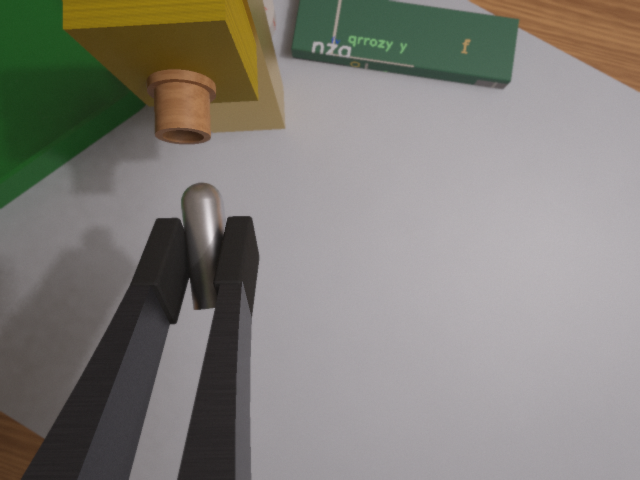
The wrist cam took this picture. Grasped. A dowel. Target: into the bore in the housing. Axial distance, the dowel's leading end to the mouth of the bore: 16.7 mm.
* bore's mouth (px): (183, 136)
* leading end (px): (200, 183)
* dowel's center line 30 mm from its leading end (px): (212, 284)
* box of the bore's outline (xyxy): [162, 130, 203, 142]
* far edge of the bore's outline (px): (183, 142)
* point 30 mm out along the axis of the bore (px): (186, 231)
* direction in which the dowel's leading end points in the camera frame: [-0.14, -0.99, 0.05]
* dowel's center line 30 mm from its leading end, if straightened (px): (203, 285)
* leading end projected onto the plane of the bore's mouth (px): (198, 128)

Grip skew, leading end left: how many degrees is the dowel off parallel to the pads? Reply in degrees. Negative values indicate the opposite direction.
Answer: 6

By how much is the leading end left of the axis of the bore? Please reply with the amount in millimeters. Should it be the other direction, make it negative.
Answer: -4

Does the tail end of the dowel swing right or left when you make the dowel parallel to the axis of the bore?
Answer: left

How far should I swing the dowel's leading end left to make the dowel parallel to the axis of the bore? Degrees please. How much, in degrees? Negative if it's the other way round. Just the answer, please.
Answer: -5

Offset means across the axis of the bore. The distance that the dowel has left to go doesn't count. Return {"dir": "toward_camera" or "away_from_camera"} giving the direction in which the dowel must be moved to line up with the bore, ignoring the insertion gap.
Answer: {"dir": "away_from_camera"}

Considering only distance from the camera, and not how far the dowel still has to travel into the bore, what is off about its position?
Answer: It is too close to the camera
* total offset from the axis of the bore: 10 mm
